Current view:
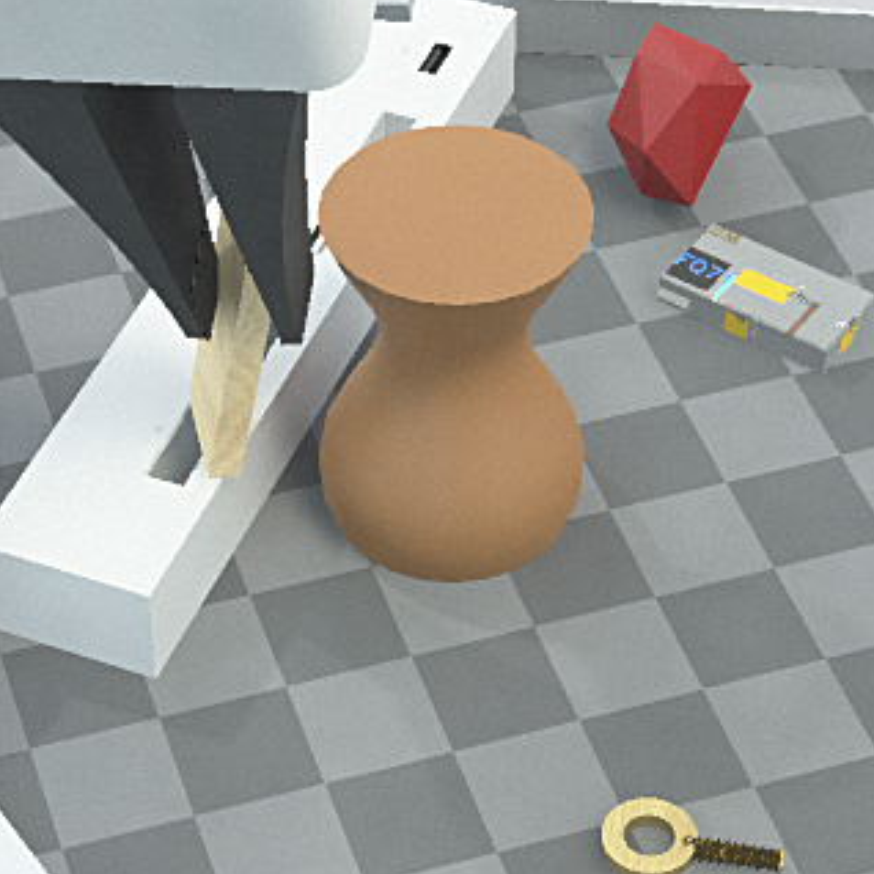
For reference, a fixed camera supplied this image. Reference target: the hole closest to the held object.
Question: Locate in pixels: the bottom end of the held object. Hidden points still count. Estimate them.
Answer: [214, 436]
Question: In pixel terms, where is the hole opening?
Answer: [190, 439]
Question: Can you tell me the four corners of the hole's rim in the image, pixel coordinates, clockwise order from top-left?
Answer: [197, 395], [233, 405], [183, 484], [146, 473]
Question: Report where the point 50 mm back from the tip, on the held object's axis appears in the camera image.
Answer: [245, 265]
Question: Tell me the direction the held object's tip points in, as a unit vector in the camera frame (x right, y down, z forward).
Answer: [-0.16, 0.66, 0.74]
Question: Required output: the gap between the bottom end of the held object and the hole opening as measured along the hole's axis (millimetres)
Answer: 1.4 mm
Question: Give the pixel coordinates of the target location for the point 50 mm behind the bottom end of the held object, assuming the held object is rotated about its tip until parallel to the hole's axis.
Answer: [203, 259]
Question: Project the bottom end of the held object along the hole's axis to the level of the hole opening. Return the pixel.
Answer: [214, 440]
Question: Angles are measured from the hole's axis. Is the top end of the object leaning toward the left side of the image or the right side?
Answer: Right side
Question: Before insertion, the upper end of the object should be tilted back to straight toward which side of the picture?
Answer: Left
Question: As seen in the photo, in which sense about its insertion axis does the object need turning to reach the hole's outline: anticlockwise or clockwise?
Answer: clockwise
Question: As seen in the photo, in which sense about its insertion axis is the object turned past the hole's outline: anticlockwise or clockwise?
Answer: anticlockwise
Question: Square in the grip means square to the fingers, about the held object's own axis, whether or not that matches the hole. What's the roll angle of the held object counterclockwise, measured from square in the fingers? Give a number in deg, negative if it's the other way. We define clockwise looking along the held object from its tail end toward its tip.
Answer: +22
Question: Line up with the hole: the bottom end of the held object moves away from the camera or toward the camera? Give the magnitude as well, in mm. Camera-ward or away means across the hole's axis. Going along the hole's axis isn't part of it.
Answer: away, 1.0 mm
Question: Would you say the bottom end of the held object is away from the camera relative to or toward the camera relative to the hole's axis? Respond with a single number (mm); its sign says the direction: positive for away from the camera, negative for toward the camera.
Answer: -1.0
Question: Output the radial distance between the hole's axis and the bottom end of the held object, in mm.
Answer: 5.2 mm
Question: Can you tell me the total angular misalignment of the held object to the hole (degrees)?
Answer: 10°
